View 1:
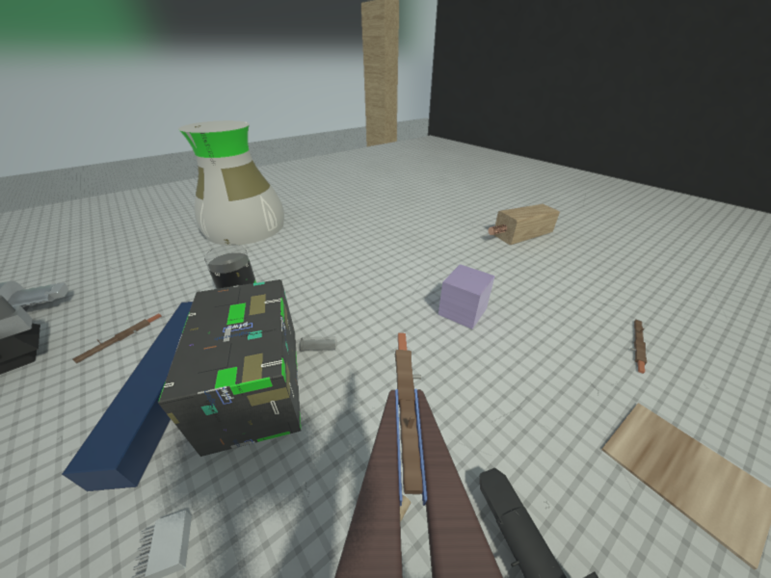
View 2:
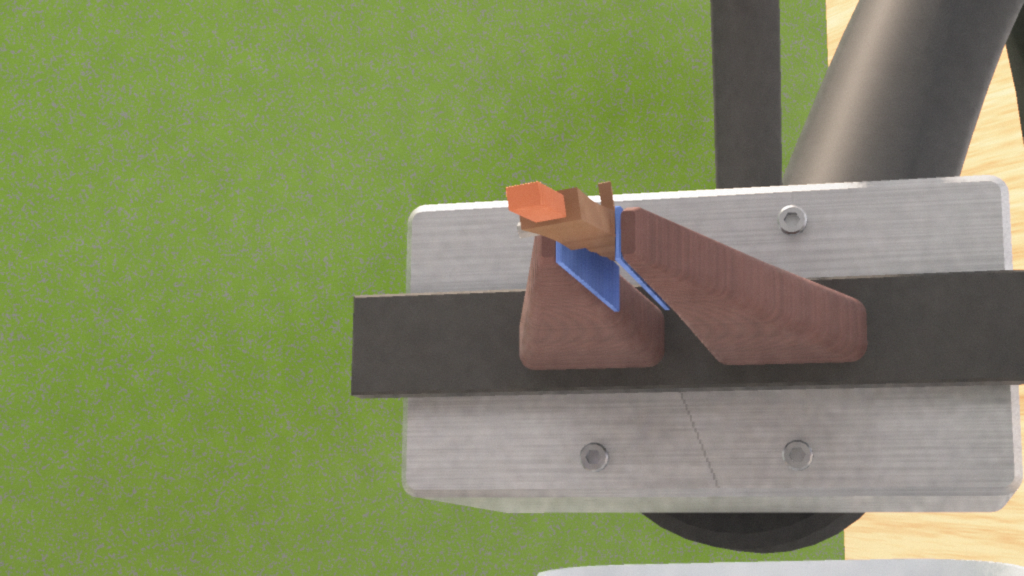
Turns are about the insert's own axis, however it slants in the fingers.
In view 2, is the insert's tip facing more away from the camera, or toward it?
toward
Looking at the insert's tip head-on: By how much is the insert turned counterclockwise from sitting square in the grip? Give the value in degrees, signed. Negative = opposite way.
+7
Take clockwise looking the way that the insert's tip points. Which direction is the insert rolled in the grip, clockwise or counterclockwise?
clockwise
